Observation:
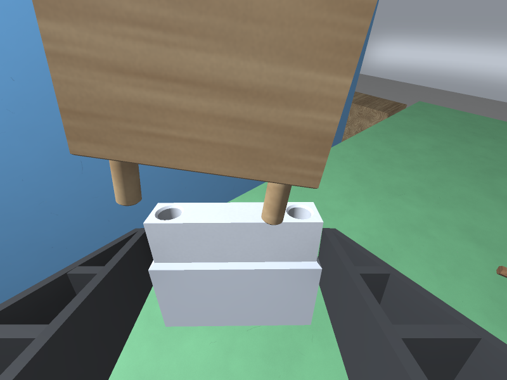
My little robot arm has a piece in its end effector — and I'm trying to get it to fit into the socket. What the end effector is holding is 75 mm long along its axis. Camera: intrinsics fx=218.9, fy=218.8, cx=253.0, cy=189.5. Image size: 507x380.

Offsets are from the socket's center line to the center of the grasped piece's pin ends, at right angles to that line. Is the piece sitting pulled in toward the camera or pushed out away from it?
Pulled in toward the camera, 2.7 mm.
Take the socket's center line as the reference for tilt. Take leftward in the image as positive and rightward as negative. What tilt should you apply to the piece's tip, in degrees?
-8°
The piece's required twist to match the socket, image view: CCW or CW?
CCW
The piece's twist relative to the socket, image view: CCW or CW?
CW
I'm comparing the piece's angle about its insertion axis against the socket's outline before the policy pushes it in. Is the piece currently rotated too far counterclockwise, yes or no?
No.
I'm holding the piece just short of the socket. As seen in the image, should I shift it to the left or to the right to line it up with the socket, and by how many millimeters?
To the right, 9.0 mm
